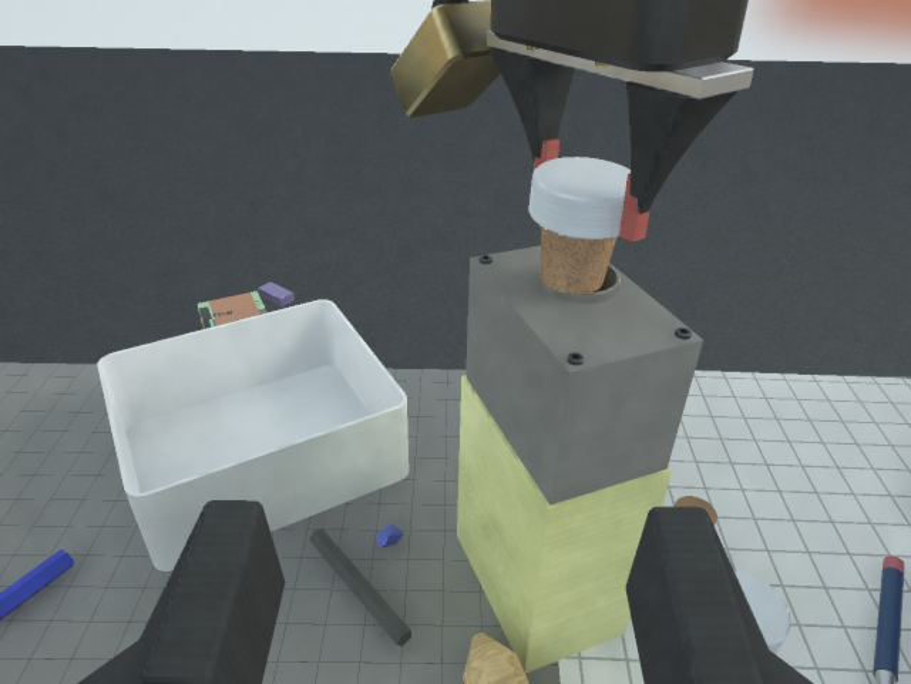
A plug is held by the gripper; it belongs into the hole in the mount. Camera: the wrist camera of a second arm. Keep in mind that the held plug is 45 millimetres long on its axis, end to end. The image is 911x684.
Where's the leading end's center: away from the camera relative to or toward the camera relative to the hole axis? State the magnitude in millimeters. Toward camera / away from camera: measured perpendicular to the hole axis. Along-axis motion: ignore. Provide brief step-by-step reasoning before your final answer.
Leading end at (571, 277), hole at (580, 273)
Gap along the axis ≈ 0.6 mm
Pushed straight in, it lands at (571, 278)
Its miss has a component of 5.7 px toward the camera
Scale that way ≈ 1.13 px/mm
Offset = 5.7 / 1.13 = 5.0 mm
Final answer: 5.0 mm toward

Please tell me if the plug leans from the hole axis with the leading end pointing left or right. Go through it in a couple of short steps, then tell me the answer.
Leading end at (571, 277)
30 mm back along its center line: (582, 212)
If it were straight, that would be at (580, 211)
The difference has a component of 2.2 px right
At about 2.54 px/mm, that's 2.2 / 2.54 = 0.9 mm
Its upper end leans asin(0.9 / 30) = 2° that way, so its leading end points left
Final answer: Left
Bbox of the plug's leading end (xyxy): [539, 261, 602, 294]
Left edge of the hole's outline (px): (544, 269)
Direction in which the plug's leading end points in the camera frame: [-0.04, 0.80, 0.60]
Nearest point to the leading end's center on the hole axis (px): (580, 272)
